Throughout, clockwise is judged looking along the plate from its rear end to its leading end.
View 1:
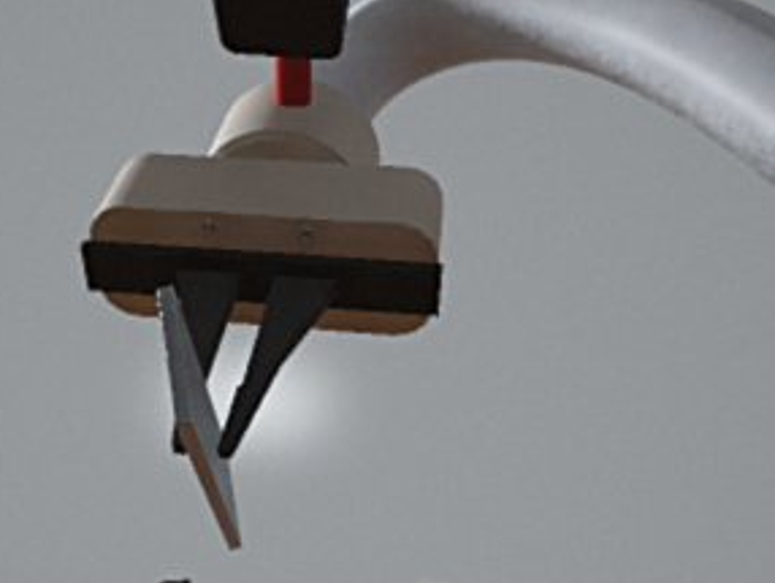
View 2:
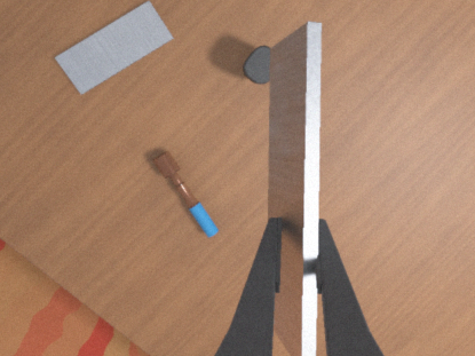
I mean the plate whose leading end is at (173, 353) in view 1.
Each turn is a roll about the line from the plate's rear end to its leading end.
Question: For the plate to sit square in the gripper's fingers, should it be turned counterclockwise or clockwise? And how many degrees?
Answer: 17.6° counterclockwise
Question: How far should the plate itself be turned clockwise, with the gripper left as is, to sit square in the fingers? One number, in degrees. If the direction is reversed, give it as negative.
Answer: -17.6
